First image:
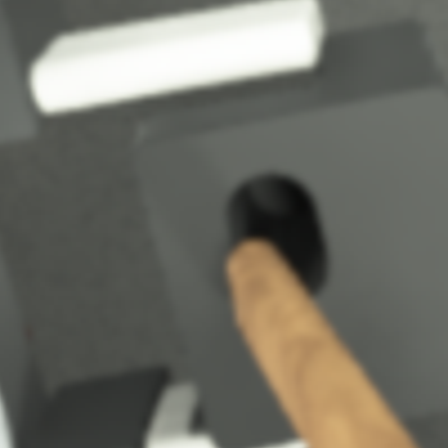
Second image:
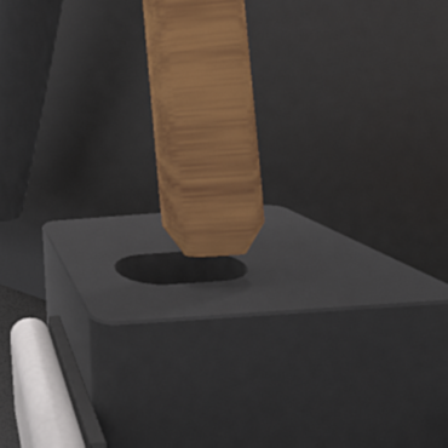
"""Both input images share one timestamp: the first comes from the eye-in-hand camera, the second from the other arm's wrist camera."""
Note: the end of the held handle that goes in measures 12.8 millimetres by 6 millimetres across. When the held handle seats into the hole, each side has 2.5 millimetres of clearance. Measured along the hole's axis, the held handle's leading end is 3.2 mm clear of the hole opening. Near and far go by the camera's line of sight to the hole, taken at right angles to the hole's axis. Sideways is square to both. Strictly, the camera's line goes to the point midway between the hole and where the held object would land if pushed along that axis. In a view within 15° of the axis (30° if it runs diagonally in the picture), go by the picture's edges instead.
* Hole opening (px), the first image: [278, 241]
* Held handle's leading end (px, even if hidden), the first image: [252, 281]
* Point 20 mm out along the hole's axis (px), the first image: [275, 303]
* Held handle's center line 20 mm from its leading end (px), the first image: [289, 339]
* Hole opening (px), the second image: [179, 266]
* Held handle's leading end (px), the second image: [215, 253]
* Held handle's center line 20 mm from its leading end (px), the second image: [201, 106]
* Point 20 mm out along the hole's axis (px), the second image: [178, 128]
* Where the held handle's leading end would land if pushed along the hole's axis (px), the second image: [214, 275]
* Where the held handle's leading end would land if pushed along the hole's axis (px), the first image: [253, 271]

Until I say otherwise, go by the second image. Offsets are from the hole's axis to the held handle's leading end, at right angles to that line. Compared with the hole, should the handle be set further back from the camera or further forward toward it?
Further back

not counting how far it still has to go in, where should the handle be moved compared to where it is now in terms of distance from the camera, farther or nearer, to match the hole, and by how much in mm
farther, 2.2 mm

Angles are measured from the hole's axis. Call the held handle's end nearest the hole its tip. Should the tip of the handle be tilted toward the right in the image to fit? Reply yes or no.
no

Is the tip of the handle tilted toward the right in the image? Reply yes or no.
yes

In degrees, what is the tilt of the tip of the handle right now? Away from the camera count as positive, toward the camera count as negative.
-12°

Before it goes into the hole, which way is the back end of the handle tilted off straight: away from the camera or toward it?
The back end is tilted 12° away from the camera.

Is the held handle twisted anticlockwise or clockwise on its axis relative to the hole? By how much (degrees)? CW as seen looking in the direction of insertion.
4° clockwise

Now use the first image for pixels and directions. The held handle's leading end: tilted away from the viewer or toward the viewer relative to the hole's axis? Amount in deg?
3° away

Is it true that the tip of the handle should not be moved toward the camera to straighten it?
No
